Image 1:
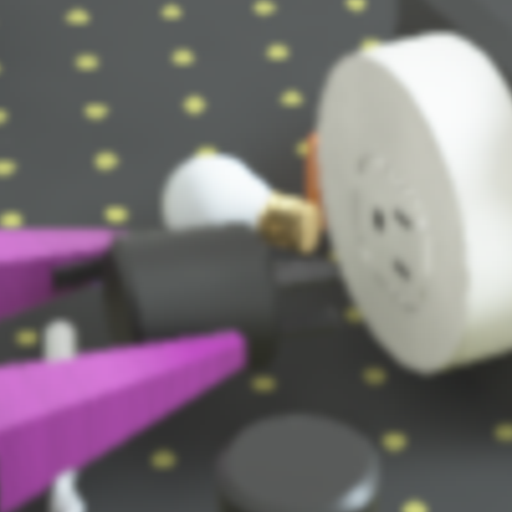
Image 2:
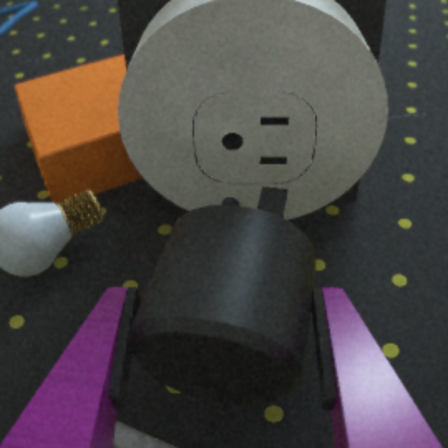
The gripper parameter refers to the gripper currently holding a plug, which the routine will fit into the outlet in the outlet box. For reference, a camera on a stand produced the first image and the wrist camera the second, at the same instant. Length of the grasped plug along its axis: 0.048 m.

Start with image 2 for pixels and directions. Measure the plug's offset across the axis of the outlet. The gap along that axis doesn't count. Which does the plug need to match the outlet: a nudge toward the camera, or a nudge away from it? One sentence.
It needs a nudge toward the camera.
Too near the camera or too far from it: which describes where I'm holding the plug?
Too far from it.
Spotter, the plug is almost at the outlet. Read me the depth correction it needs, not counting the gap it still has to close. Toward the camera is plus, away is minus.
+9 mm
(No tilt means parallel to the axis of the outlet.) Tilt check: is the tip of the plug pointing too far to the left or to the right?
right
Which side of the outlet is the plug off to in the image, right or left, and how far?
Left, 1 mm
